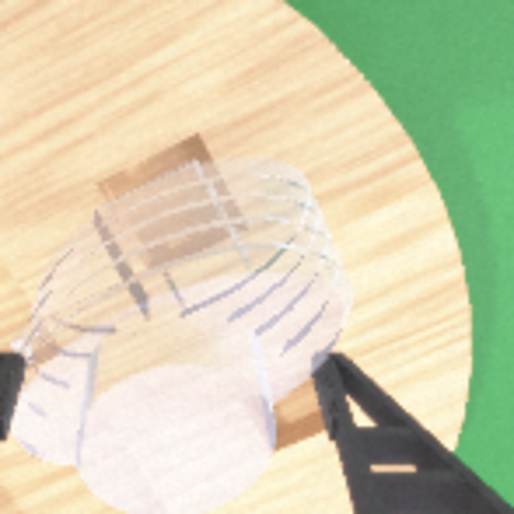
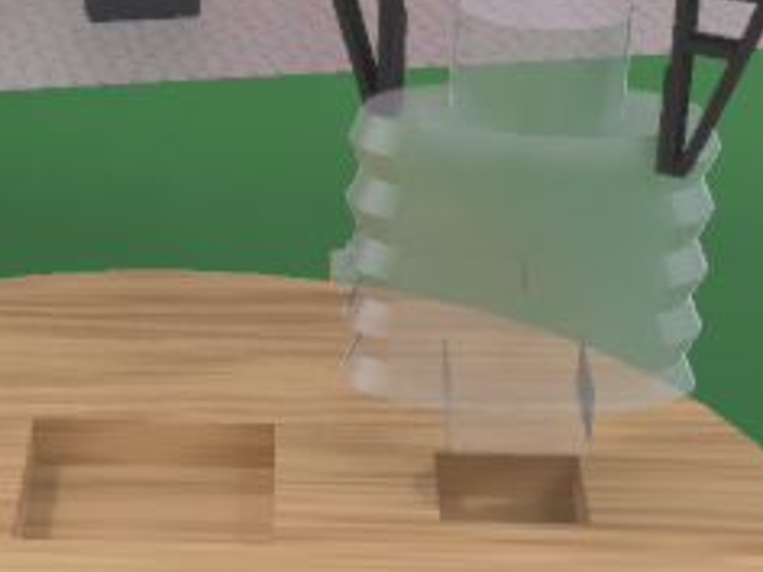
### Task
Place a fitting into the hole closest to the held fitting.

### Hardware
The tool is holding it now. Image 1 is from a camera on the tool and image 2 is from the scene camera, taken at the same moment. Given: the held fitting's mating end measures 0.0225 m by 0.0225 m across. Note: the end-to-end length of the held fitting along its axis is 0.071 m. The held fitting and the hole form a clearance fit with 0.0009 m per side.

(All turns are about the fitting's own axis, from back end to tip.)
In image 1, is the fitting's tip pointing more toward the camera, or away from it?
away

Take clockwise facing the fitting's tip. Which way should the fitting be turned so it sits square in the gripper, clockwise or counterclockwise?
counterclockwise
